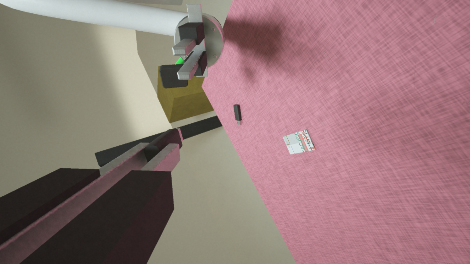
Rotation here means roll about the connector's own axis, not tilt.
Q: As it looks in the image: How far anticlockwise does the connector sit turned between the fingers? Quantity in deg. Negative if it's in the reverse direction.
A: 12
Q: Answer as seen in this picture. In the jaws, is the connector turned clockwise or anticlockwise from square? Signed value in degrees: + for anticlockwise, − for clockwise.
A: 12
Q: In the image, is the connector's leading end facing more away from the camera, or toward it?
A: away
